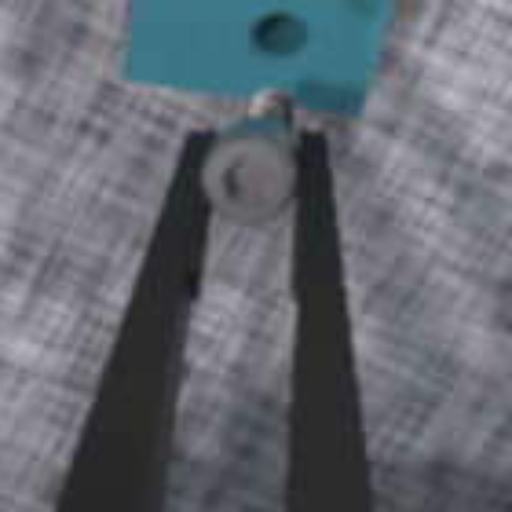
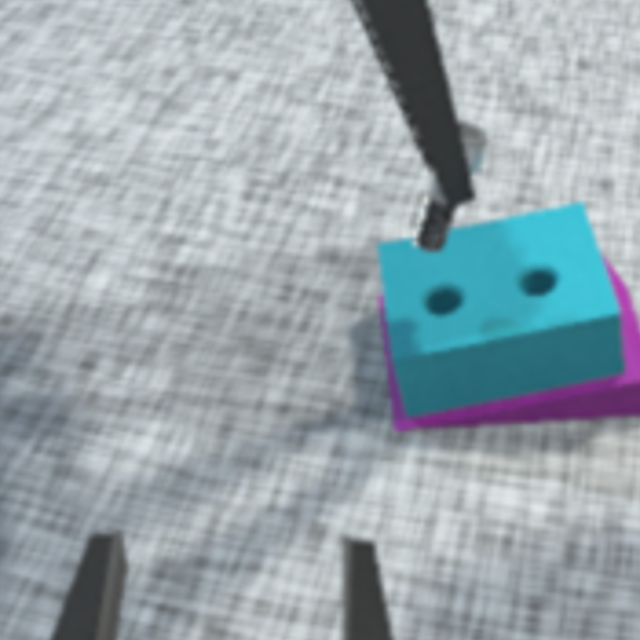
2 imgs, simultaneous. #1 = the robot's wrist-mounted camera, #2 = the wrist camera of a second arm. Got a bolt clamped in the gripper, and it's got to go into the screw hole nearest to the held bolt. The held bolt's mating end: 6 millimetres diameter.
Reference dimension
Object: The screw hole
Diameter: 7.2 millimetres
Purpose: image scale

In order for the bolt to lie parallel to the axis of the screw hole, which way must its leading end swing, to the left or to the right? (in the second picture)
Right

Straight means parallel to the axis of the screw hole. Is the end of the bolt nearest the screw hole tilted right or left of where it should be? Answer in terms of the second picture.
left

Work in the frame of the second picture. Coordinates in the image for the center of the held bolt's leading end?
(428, 244)

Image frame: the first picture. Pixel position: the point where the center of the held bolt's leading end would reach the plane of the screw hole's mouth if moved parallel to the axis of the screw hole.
(279, 41)

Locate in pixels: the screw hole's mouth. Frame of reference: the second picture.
(442, 299)

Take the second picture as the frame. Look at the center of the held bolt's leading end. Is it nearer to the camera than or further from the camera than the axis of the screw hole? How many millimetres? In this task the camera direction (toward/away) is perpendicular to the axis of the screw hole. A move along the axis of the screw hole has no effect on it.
0.3 mm further

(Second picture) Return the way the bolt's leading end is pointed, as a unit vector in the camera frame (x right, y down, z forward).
[-0.24, 0.86, 0.45]

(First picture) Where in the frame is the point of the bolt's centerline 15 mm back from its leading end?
(257, 153)

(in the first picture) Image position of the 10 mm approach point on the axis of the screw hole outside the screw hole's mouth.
(276, 90)

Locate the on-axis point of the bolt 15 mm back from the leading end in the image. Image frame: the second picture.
(450, 173)

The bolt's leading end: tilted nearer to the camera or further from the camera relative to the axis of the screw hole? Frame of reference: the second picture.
Nearer

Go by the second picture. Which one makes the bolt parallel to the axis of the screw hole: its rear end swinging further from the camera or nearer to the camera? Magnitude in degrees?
6 deg nearer

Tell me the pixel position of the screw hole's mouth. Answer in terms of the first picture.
(281, 39)

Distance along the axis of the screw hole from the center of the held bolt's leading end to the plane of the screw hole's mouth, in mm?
13.7 mm

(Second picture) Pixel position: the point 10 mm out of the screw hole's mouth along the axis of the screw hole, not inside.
(434, 260)

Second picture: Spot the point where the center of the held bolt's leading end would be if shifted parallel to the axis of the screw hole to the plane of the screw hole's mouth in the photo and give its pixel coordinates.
(440, 299)

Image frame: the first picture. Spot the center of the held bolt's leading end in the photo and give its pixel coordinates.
(271, 113)

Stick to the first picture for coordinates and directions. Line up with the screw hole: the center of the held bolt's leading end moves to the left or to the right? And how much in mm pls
0.3 mm right
